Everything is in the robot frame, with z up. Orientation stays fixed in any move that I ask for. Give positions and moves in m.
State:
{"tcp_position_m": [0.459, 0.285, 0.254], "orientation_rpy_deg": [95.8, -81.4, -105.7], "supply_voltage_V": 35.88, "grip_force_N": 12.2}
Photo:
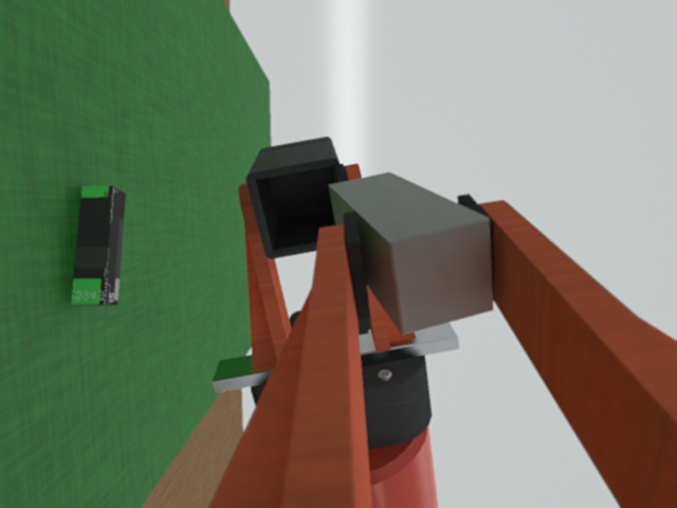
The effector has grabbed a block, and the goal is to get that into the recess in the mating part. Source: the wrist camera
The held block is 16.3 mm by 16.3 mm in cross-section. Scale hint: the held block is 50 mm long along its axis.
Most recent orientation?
[95.8, -81.4, -105.7]

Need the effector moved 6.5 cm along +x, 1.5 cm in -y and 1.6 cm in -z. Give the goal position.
[0.524, 0.270, 0.238]
